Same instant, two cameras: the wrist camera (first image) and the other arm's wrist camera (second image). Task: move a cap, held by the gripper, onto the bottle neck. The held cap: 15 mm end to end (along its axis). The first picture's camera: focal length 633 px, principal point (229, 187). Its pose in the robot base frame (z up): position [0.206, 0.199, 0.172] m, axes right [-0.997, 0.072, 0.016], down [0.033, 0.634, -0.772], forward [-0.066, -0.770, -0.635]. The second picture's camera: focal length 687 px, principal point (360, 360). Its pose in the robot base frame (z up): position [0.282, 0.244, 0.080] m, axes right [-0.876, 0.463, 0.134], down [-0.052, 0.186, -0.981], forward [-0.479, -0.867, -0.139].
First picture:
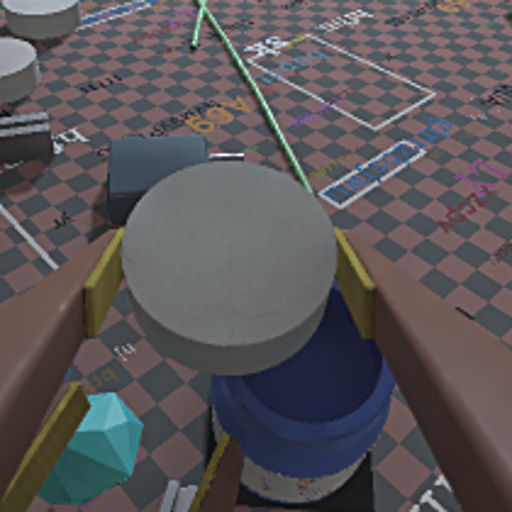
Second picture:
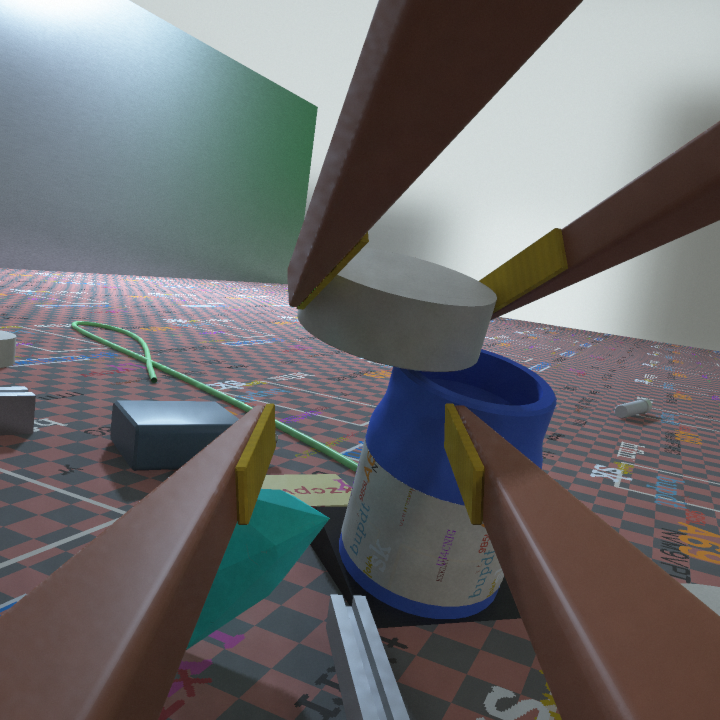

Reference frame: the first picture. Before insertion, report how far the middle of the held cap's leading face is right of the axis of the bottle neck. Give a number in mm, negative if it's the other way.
-19
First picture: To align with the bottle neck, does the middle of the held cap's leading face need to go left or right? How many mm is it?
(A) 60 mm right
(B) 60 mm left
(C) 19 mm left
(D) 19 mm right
D
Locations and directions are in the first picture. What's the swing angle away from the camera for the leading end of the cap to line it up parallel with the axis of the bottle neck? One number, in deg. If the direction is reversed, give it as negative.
2
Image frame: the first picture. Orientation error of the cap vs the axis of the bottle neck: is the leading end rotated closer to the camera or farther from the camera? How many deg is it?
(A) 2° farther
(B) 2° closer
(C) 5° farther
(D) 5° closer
B
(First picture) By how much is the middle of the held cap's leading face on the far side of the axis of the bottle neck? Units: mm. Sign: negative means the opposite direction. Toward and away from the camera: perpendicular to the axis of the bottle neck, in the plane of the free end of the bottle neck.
13
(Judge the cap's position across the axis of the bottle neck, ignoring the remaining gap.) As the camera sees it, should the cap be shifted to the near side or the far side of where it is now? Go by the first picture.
the near side
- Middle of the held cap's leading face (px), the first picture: (228, 280)
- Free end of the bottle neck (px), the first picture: (308, 348)
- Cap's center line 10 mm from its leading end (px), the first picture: (229, 257)
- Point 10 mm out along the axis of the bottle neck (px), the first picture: (313, 329)
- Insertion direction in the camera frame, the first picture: [0.00, 0.59, 0.81]
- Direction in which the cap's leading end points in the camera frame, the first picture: [-0.02, 0.61, 0.79]
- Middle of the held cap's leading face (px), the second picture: (388, 333)
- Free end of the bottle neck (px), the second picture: (476, 373)
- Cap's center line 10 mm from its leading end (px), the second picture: (398, 294)
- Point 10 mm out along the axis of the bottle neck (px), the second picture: (488, 333)
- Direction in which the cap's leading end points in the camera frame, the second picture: [-0.22, 0.91, 0.34]
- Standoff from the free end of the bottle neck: 2 mm
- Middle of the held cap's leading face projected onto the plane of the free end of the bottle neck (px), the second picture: (385, 342)
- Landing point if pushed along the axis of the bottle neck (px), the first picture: (228, 284)
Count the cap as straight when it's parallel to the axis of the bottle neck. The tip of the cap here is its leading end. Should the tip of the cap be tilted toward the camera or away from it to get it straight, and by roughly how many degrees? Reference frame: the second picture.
Away from the camera, 2°
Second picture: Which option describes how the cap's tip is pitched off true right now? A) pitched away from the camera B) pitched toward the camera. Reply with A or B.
B
